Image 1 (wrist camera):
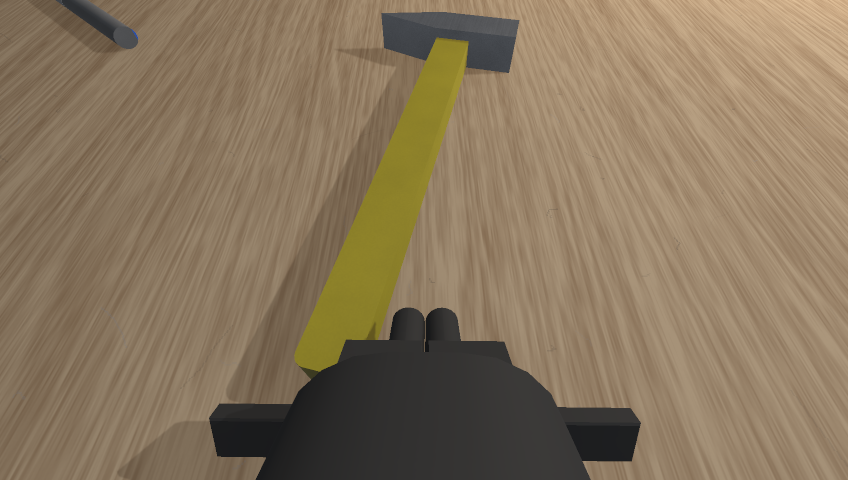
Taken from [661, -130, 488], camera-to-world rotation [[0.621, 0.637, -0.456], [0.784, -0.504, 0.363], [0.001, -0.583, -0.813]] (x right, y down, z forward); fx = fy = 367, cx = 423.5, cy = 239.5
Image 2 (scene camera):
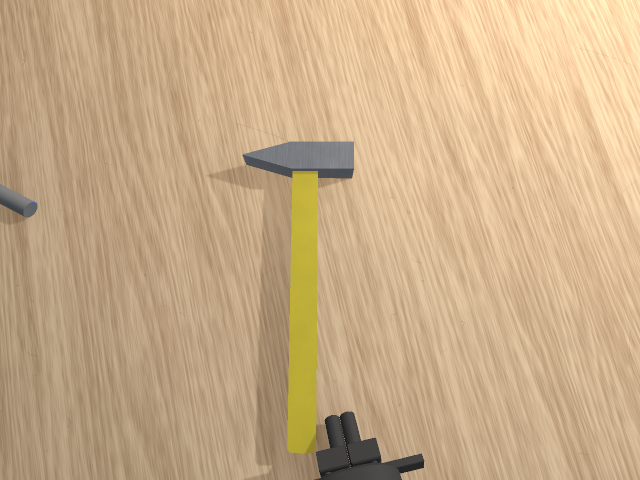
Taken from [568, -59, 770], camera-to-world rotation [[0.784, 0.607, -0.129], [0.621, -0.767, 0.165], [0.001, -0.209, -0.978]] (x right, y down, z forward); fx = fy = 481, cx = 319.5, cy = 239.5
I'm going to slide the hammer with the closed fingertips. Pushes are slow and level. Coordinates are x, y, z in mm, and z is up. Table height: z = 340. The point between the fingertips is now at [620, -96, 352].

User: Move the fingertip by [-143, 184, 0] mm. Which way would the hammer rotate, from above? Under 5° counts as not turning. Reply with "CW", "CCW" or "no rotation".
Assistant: CCW

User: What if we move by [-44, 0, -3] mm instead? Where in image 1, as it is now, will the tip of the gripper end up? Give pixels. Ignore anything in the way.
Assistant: [364, 262]

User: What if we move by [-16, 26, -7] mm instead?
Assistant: [448, 277]
